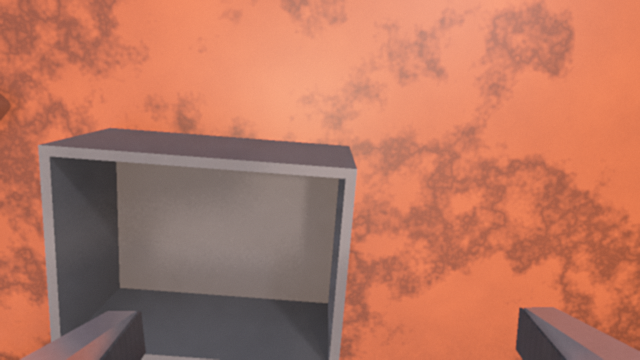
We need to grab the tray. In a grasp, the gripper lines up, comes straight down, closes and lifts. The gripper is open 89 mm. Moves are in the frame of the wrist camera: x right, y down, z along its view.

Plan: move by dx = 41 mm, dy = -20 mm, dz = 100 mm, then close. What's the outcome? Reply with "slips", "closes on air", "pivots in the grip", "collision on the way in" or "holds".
holds

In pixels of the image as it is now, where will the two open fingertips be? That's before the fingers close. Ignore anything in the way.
(317, 214) and (511, 212)
